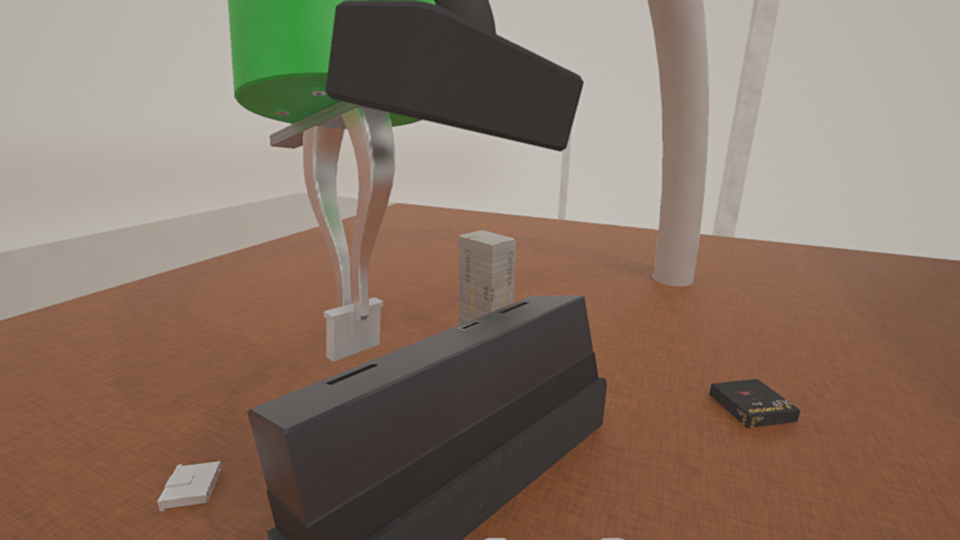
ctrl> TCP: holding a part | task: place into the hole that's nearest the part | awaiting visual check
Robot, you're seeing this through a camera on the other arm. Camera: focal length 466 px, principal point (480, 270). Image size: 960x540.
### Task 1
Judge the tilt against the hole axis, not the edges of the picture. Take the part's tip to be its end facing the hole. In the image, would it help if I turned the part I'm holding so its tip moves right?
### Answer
Yes
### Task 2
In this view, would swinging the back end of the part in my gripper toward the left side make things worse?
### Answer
No
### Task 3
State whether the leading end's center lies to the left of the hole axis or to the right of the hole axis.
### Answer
right
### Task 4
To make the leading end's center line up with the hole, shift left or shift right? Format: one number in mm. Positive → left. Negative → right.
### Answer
3
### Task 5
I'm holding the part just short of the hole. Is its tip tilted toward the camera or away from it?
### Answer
Away from the camera.
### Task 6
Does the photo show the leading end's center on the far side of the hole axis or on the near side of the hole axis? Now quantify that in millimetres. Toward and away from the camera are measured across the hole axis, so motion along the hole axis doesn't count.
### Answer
6 mm to the near side
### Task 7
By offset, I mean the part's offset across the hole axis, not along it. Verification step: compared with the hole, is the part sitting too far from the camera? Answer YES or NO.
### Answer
NO
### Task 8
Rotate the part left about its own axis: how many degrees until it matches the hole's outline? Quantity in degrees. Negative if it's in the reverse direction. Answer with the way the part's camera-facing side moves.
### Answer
6
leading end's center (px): (353, 350)
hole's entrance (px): (352, 373)
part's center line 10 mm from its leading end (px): (354, 330)
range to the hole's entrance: 22.3 cm
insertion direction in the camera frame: [0.18, 0.98, 0.12]
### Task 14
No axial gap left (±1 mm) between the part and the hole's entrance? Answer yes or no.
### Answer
no
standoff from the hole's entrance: 12 mm
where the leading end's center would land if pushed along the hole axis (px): (359, 376)
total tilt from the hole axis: 20°
